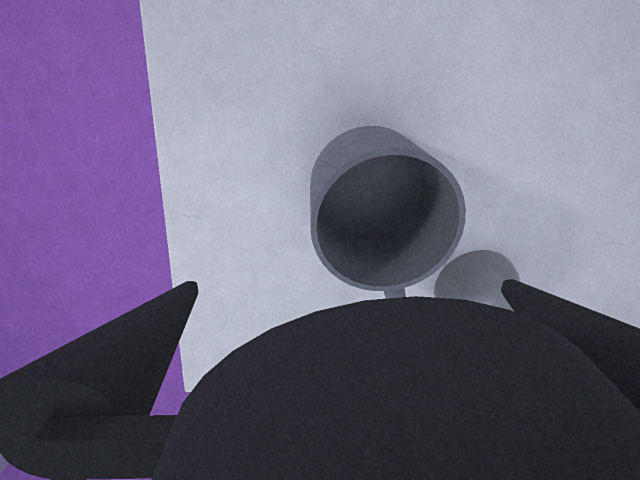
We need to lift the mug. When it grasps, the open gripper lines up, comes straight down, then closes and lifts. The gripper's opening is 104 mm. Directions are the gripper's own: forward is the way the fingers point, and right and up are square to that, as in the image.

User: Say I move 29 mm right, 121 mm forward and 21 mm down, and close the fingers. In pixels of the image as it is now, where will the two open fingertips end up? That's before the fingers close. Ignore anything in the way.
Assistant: (296, 213) and (449, 213)

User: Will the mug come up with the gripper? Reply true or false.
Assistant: true
